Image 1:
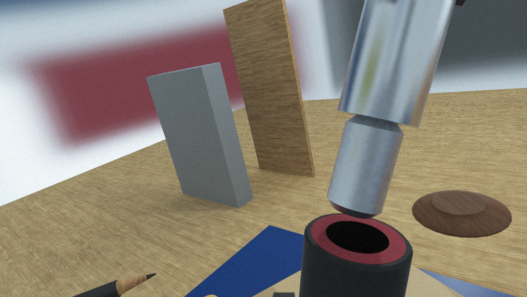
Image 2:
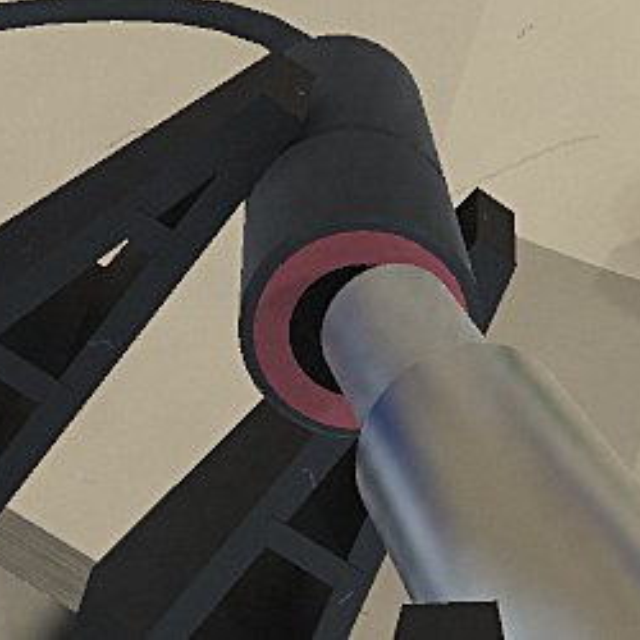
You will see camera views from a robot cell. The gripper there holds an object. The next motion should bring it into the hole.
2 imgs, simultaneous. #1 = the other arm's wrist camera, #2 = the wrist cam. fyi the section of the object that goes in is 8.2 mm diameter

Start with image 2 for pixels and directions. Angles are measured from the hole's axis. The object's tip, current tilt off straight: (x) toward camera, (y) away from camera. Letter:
x

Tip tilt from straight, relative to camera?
2° toward the camera.

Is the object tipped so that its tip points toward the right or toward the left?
Its tip points toward the left.

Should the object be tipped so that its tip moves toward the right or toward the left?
Its tip should move toward the right.

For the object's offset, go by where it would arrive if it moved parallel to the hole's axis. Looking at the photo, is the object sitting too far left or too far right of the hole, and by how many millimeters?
Too far right, 1.4 mm

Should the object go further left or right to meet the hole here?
left

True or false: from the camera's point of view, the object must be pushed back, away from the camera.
True

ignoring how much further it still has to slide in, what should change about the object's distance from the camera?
make it farther
